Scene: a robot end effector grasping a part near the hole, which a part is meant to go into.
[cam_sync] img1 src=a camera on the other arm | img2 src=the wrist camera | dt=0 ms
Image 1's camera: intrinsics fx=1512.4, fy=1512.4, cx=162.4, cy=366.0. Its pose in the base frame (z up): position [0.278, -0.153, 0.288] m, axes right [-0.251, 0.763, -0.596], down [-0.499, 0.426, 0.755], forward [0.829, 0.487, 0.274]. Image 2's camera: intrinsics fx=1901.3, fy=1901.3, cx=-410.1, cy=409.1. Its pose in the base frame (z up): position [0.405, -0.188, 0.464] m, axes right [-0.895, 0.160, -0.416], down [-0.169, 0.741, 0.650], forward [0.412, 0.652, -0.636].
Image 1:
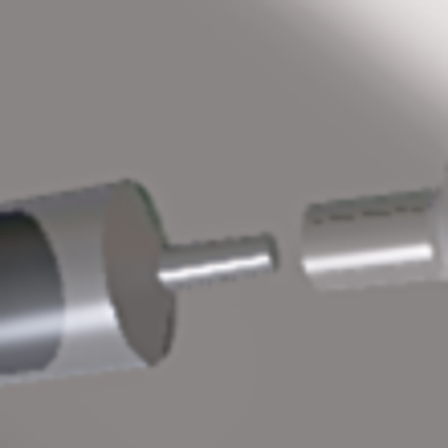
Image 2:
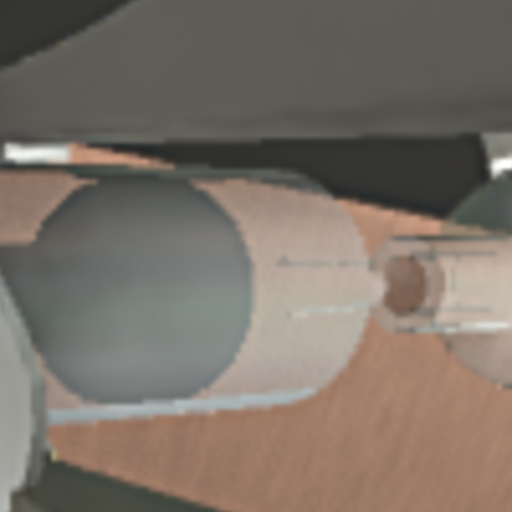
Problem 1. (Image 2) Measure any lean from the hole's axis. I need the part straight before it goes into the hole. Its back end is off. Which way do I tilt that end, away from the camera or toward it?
Away from the camera.
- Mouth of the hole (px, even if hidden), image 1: x=317, y=247
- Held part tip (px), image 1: x=273, y=252
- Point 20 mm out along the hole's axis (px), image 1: x=149, y=266
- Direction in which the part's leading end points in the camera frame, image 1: [0.92, -0.12, -0.38]
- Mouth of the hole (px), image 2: x=401, y=284
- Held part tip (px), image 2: x=365, y=285
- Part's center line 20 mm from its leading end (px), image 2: x=229, y=289
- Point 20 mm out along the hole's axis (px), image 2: x=251, y=289
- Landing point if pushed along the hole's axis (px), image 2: x=401, y=284
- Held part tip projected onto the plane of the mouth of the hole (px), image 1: x=317, y=246
